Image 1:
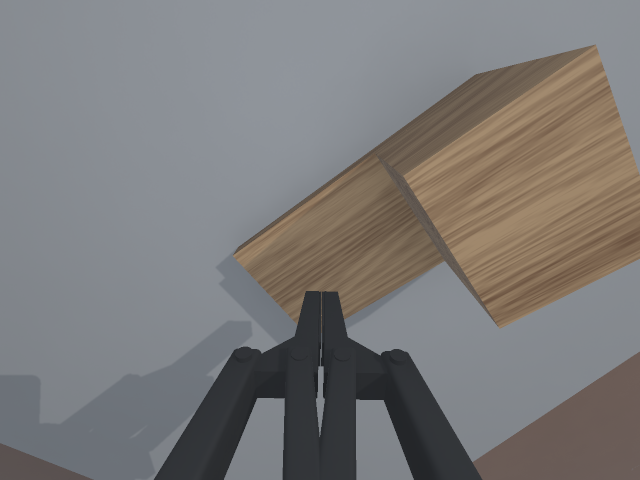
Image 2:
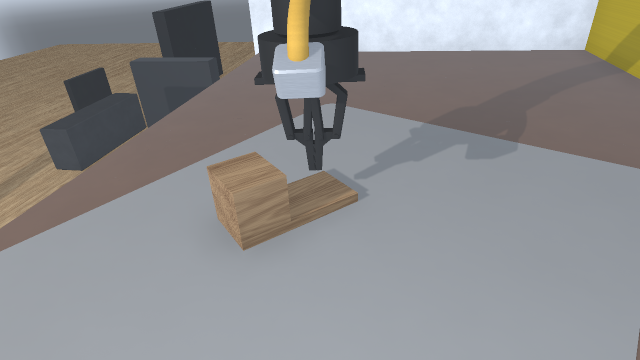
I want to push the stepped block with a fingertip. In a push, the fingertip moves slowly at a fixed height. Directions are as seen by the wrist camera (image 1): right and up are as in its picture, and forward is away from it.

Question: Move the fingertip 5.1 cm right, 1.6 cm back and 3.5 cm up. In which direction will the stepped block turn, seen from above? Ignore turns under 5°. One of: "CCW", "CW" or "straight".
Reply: straight

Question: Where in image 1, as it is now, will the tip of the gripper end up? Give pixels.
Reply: (471, 207)

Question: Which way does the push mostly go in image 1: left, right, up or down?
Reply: right

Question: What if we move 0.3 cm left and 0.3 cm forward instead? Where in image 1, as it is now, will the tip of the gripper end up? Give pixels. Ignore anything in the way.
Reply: (313, 300)

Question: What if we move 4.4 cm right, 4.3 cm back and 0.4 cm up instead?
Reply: (501, 321)
